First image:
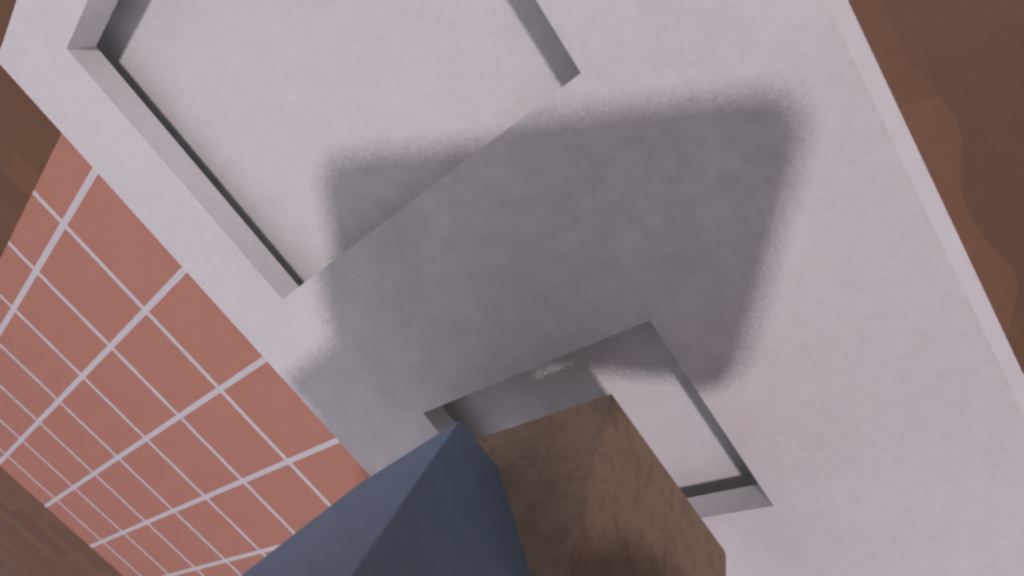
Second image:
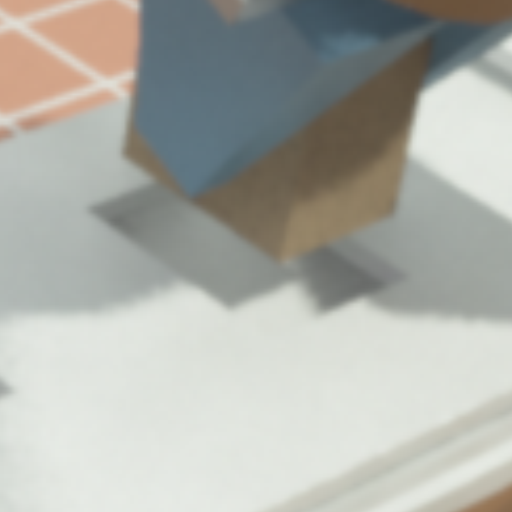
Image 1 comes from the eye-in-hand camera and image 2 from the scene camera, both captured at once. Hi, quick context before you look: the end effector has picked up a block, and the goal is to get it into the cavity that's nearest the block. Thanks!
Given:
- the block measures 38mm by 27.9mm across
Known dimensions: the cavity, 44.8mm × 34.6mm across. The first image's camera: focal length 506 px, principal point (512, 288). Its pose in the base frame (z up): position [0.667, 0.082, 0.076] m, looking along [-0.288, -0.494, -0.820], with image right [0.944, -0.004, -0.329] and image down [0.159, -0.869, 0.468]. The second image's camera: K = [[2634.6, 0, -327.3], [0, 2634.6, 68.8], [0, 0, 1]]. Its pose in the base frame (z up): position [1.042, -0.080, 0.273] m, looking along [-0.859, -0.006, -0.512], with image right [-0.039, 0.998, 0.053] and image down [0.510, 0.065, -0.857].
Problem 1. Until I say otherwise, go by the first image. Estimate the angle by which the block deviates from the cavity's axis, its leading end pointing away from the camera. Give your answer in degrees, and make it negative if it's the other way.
-0.4

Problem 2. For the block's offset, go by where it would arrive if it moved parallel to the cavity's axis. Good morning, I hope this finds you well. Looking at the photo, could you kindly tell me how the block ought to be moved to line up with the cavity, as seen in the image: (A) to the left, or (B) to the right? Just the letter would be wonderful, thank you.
B

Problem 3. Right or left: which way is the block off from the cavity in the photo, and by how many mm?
Left, 2.2 mm

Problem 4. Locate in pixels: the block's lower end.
(550, 502)

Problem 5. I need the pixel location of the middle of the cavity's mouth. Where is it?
(580, 454)

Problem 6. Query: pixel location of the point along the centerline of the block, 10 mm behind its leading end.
(529, 566)

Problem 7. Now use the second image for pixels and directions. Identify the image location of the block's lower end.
(256, 185)

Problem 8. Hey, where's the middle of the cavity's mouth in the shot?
(245, 242)

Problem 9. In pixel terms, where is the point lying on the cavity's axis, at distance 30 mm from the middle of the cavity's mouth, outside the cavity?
(274, 95)

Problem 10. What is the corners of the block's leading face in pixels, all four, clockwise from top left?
(121, 156), (234, 114), (394, 215), (279, 264)

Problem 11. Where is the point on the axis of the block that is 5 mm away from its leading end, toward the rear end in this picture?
(260, 161)

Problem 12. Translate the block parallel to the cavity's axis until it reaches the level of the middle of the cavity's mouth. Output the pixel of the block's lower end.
(246, 235)

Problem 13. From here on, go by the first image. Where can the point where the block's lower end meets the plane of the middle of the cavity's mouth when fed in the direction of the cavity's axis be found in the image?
(567, 449)
